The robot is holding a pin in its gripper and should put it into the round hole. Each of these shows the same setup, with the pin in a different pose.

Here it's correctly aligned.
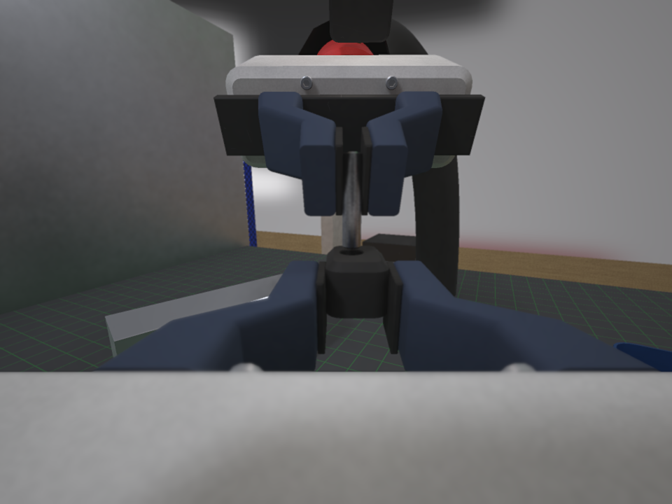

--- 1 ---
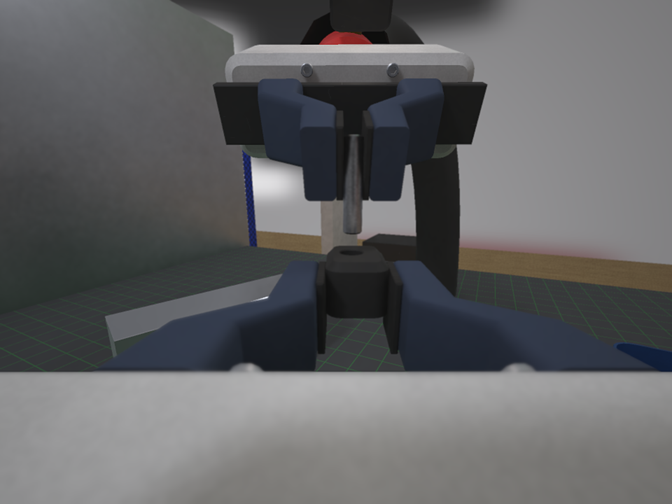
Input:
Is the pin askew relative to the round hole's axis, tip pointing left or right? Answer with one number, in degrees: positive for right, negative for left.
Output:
0
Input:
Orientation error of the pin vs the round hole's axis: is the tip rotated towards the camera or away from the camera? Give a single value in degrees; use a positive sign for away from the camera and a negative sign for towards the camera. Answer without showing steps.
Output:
0
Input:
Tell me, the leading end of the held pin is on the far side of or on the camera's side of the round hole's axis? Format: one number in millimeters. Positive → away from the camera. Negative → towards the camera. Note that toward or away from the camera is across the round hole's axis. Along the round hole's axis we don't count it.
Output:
0
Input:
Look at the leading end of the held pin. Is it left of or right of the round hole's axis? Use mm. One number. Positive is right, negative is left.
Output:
0
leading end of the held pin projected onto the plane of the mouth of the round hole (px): (352, 252)
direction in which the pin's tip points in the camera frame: [0.00, 0.97, 0.26]

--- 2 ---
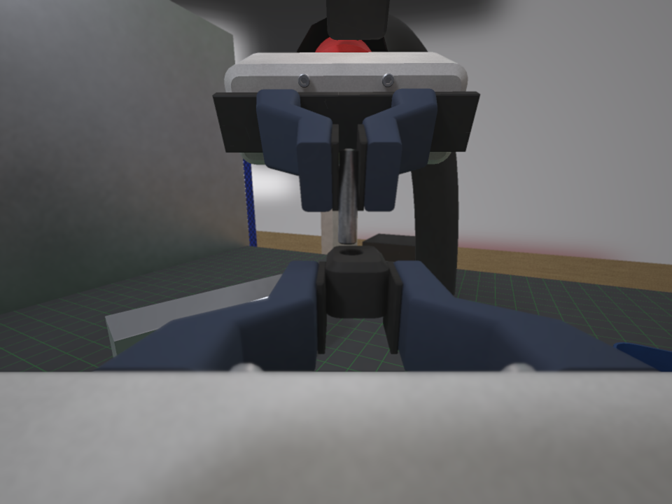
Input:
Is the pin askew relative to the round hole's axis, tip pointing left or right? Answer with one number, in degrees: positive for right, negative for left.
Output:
-1
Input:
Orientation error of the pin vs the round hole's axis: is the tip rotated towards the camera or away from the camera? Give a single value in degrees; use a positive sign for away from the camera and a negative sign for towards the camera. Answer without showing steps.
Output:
-2
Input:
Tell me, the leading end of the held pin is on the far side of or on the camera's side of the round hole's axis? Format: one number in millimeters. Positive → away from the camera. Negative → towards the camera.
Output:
2
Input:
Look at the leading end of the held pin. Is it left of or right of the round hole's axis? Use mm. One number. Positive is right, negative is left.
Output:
-1
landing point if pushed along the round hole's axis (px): (347, 250)
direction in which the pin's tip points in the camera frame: [-0.01, 0.98, 0.22]

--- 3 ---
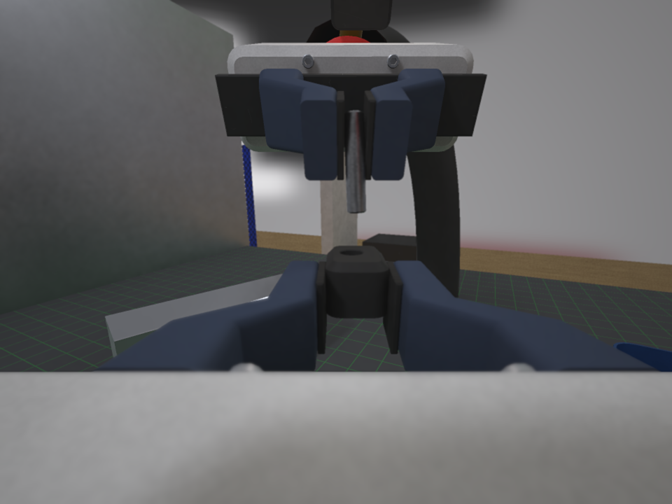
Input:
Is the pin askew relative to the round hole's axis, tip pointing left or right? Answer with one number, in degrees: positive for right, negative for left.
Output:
3
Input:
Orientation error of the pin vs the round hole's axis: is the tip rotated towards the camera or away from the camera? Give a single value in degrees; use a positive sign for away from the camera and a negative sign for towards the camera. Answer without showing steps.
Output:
-1
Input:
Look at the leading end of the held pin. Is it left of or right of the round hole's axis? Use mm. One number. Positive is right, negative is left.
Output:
1
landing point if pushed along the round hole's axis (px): (356, 252)
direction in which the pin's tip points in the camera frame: [0.05, 0.97, 0.23]

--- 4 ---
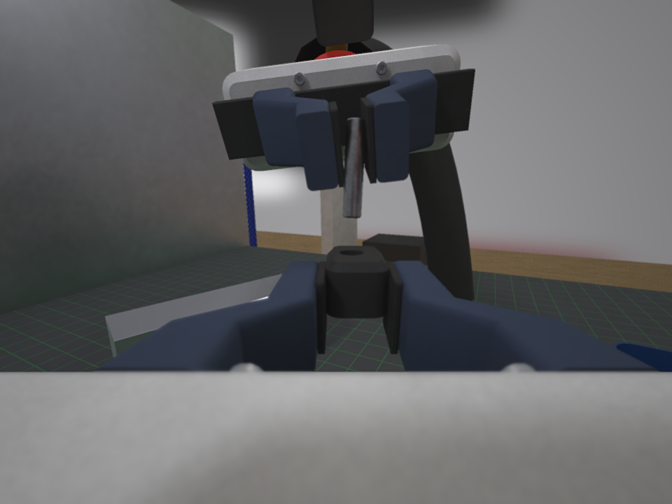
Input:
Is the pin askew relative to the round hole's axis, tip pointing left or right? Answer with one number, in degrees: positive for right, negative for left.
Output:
-2
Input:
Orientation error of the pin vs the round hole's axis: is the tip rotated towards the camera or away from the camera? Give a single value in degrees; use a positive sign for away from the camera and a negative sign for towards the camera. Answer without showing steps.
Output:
-5
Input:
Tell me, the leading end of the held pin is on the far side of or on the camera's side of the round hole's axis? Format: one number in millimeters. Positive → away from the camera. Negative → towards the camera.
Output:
0
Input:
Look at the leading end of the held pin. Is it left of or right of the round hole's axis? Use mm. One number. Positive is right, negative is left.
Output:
0
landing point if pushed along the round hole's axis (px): (351, 252)
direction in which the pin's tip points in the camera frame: [-0.04, 0.98, 0.17]
